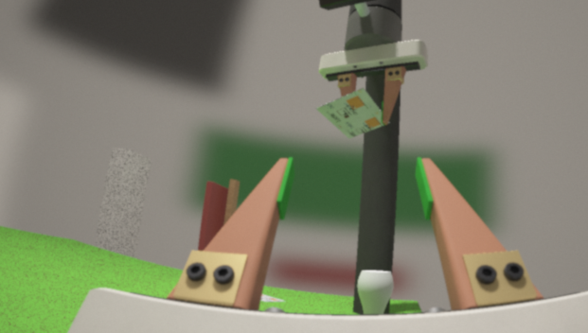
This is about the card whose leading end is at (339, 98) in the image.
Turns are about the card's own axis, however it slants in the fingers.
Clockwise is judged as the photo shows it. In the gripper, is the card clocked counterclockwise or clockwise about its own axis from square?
Counterclockwise
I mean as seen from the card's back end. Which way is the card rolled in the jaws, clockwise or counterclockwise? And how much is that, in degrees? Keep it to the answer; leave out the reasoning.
Clockwise, 19°
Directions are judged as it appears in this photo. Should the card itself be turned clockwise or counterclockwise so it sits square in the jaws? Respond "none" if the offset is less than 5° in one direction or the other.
Clockwise
